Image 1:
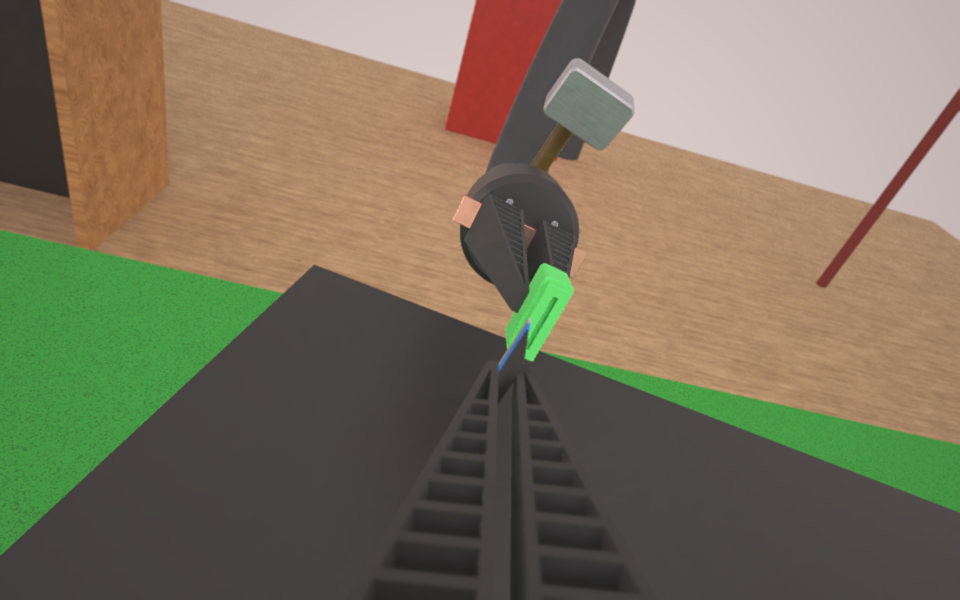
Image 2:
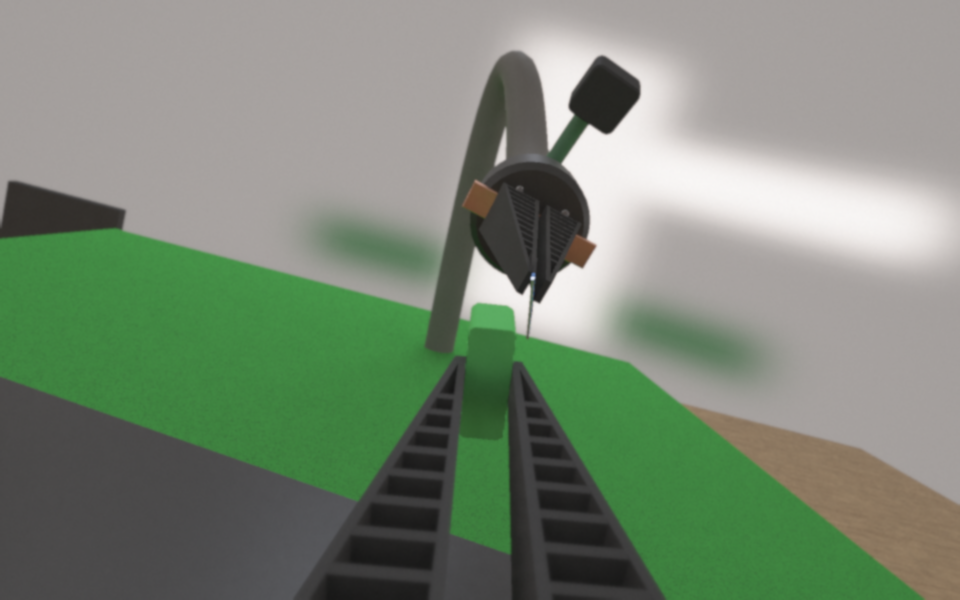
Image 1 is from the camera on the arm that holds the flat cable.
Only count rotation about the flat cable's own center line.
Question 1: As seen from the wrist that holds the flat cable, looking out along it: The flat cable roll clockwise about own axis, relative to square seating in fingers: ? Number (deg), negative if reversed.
24

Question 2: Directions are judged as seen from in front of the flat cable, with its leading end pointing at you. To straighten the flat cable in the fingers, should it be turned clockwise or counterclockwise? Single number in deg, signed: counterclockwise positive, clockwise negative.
-24

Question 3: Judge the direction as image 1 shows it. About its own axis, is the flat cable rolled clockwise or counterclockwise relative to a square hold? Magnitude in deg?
24 degrees clockwise

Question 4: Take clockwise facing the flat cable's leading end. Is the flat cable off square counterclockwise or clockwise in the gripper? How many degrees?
24 degrees counterclockwise
